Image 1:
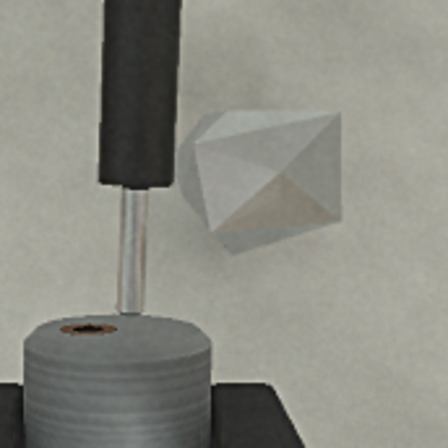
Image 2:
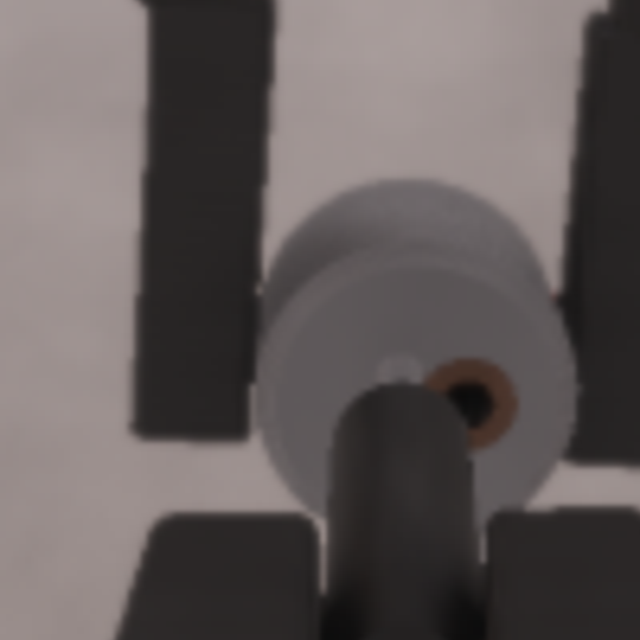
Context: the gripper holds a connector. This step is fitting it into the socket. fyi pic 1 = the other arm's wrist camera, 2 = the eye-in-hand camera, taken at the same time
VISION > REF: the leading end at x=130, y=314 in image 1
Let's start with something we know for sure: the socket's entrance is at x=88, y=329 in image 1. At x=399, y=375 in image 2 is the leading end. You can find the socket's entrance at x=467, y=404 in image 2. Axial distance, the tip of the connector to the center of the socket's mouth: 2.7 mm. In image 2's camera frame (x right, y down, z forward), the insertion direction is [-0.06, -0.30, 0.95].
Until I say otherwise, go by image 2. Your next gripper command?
Move the connector 5.1 mm to the right and 4.4 mm away from the viewer. Then push it straight in.
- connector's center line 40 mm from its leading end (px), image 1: x=142, y=17
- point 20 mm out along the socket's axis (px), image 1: x=87, y=188
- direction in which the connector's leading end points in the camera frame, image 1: [-0.04, 0.98, 0.18]
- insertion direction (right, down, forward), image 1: [0.00, 0.99, 0.16]
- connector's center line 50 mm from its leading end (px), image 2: x=403, y=615
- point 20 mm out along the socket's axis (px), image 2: x=485, y=491
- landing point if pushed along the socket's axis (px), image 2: x=398, y=365
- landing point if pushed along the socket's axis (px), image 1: x=130, y=333

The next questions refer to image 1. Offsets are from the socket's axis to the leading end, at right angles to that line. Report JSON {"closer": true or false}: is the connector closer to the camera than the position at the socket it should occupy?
{"closer": true}

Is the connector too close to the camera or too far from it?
Too close

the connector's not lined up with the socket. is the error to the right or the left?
to the right

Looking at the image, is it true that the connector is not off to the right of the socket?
No
